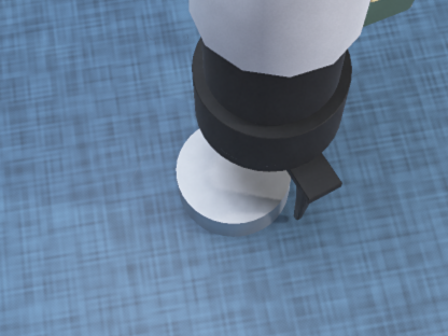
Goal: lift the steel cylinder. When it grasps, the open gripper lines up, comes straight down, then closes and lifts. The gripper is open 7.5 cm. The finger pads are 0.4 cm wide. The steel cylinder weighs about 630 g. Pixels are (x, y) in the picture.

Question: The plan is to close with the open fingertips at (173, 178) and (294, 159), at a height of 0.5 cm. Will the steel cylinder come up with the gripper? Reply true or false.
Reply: true
